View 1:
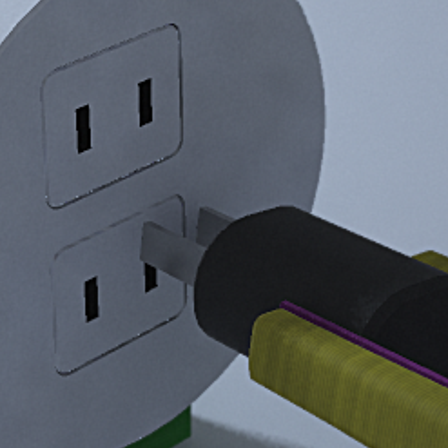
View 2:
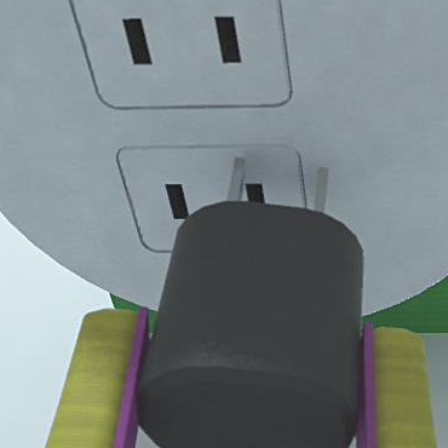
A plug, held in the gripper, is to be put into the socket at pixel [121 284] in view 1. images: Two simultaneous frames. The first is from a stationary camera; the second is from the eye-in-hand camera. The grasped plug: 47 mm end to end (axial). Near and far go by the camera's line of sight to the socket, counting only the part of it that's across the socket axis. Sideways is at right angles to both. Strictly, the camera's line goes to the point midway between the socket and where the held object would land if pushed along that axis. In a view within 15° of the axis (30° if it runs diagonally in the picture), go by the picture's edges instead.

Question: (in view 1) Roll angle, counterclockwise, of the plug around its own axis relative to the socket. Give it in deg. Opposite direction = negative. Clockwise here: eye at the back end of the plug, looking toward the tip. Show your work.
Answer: Across its tip, its midline runs from (169, 249) to (173, 213)
Matched to the socket, that would run from (172, 248) to (170, 214)
So it's rolled about 10° clockwise
Answer: -10
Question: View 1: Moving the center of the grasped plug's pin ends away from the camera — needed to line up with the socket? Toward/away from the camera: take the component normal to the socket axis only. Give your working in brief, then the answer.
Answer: View 1: tip at (171, 231), socket at (121, 284)
View 2: tip at (280, 176), socket at (216, 201)
Let g be the gap along the axis, d the offset away from view 1's camera, and s the offset downward in view 1
s ≈ -11.2 mm
In view 1 it looks 2.9 mm out along the axis: 0.78 g + 0.63 d + 0.02 s = 2.9
In view 2 it looks 8.7 mm across the axis (right is positive): 0.92 d - 0.39 s = 8.7
Solving: g = 0.2 mm, d = 4.7 mm
Answer: No
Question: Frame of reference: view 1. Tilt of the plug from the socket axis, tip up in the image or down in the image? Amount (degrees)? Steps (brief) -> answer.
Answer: Tip at (171, 231)
30 mm back along its center line: (320, 303)
If it were straight, that would be at (317, 306)
The difference has a component of 4.0 px up in the image
At about 6.85 px/mm, that's 4.0 / 6.85 = 0.6 mm
Its back end leans asin(0.6 / 30) = 1° that way, so its tip points down in the image
Answer: 1 degree down
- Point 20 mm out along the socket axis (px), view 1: (214, 337)
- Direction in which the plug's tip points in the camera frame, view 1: [-0.59, -0.23, 0.77]
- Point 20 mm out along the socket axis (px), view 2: (196, 294)
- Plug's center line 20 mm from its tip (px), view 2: (267, 268)
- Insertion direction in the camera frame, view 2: [0.05, -0.71, 0.71]
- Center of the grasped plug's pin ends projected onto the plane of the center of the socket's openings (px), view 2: (281, 175)
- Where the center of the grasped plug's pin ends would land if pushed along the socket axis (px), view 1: (170, 230)
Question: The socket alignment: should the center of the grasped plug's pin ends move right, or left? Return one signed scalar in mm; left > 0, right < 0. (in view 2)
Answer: +9.0
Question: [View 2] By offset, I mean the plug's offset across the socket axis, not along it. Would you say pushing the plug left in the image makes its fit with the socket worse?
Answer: No
